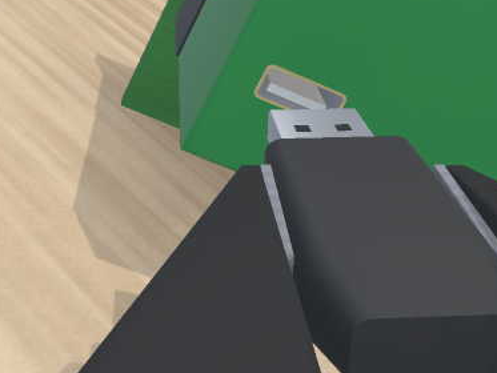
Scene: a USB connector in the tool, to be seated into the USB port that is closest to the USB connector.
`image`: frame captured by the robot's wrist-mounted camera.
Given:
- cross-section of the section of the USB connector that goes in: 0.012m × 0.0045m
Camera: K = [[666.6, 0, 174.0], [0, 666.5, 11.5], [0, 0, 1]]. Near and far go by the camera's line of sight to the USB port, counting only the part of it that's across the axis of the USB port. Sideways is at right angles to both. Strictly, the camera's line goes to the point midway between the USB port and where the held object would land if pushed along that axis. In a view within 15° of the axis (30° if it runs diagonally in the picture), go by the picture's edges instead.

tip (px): (310,123)
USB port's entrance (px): (300,95)
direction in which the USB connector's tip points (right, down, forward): [-0.05, -0.30, 0.95]
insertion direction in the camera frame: [0.00, -0.31, 0.95]
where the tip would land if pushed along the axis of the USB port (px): (299,96)
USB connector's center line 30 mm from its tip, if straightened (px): (372,273)
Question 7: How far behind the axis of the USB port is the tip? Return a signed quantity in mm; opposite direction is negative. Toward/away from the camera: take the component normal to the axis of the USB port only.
0
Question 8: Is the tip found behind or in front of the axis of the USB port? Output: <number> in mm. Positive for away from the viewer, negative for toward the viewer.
0
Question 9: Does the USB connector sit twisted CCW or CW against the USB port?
It sits twisted 24° CCW.
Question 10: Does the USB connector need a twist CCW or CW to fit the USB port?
It needs a 24° twist CW.
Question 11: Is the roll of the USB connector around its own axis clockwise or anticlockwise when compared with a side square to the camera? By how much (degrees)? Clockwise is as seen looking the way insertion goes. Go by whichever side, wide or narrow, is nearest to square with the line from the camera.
clockwise, 28 degrees
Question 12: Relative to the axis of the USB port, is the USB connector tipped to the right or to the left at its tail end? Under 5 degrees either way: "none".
none
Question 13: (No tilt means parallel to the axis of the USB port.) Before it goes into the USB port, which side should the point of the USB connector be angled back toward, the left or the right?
It should be angled back toward the right.
